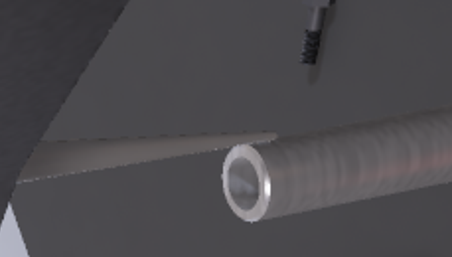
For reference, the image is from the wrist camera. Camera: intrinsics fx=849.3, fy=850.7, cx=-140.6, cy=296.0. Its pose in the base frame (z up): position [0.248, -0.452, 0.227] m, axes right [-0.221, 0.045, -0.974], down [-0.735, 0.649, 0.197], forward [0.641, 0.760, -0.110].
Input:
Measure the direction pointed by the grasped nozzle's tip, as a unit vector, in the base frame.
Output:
[-0.11, 0.01, -0.99]
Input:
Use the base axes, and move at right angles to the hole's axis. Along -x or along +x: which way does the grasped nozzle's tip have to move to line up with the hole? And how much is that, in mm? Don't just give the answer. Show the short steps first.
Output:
Move toward the bottom of the picture ≈ 5.2 mm, along [-0.72, 0.70, 0.00]
Move to the far side ≈ 11.1 mm, along [0.70, 0.72, 0.00]
x: 5.2 × -0.72 + 11.1 × 0.7 = 4.0 mm
Answer: 4.0 mm +x
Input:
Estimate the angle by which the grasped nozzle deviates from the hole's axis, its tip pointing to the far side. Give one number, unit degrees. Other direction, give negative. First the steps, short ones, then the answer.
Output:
If it were straight, the grasped nozzle would be seen about 57° from end-on
It's seen about 61° from end-on
Its tail end leans 61 - 57 = 4° to the far side, so its tip points to the near side
Answer: -4
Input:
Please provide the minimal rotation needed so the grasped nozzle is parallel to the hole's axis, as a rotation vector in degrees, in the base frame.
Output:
[0, -6, 0]
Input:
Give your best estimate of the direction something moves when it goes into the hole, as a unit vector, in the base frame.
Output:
[0.00, 0.00, -1.00]
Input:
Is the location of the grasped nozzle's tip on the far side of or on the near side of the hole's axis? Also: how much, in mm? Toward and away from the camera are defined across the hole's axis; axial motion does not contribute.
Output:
11.1 mm to the near side
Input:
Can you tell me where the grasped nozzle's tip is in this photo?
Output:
[274, 135]
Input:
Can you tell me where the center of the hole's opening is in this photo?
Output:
[243, 183]
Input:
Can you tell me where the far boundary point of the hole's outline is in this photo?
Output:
[228, 186]
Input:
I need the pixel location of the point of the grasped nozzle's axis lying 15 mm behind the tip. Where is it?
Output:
[151, 148]
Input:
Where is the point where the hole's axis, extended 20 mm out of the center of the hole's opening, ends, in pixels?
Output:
[101, 211]
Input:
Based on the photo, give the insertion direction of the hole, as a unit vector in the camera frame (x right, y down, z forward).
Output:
[0.97, -0.20, 0.11]
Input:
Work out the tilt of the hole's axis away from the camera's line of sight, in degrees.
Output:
59
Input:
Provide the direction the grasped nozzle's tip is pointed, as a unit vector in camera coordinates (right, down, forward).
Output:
[0.99, -0.11, 0.05]
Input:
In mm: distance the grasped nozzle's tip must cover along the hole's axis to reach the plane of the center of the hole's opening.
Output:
1.9 mm
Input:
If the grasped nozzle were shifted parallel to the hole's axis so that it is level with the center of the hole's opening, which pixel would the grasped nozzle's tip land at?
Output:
[288, 132]
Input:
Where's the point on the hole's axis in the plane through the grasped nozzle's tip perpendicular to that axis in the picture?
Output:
[229, 186]
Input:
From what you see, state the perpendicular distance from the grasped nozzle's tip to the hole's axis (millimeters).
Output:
12.3
